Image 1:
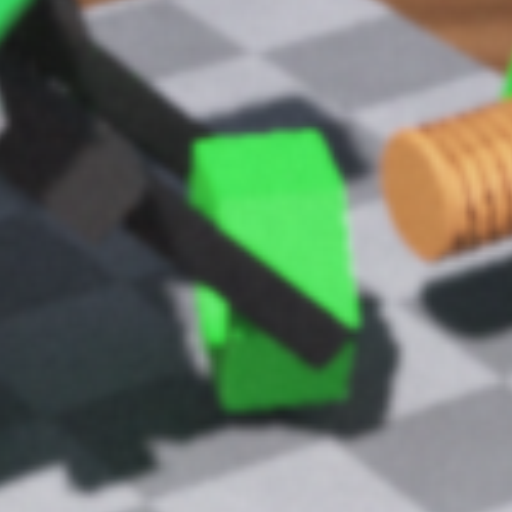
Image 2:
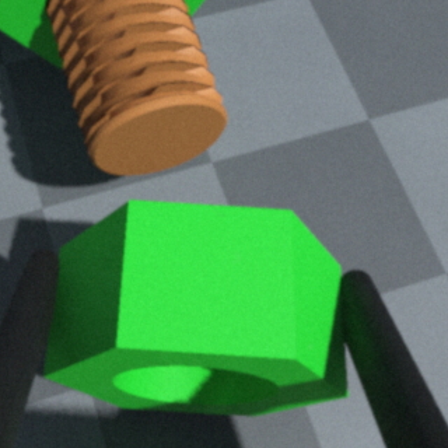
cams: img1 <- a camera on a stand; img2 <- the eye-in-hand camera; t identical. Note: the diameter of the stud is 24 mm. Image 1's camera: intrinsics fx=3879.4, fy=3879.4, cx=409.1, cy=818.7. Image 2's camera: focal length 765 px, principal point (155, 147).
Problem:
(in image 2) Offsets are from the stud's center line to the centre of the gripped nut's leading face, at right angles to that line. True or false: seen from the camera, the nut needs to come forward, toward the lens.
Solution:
True

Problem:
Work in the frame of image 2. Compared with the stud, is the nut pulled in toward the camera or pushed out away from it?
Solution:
Pushed out

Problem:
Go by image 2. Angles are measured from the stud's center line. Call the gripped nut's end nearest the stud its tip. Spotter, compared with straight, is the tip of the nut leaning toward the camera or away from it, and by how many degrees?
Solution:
Away from the camera, 6°

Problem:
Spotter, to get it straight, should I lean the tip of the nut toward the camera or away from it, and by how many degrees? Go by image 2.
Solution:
Toward the camera, 6°

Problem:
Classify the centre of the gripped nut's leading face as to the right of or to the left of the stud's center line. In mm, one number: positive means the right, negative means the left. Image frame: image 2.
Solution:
0.3

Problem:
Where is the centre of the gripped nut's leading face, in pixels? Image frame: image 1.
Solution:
(330, 266)

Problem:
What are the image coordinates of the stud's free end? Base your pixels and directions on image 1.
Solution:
(414, 198)

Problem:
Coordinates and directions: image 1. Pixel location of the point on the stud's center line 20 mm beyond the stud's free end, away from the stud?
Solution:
(312, 229)

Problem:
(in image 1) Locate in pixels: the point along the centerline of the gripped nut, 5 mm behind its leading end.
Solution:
(301, 269)

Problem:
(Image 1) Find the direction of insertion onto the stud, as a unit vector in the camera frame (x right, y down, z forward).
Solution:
[0.85, -0.32, 0.42]

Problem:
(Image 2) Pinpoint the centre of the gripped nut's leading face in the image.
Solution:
(200, 255)

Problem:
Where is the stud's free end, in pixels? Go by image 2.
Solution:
(160, 142)

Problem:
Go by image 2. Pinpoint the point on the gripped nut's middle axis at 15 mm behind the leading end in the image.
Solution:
(196, 350)

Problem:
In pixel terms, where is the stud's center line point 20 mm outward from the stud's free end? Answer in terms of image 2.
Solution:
(198, 256)

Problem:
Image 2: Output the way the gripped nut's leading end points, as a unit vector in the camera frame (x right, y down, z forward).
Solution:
[0.06, -0.87, 0.49]

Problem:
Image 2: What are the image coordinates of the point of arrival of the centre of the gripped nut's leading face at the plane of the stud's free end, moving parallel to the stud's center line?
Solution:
(168, 159)

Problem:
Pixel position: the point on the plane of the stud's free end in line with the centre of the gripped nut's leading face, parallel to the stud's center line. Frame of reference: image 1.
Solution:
(420, 238)
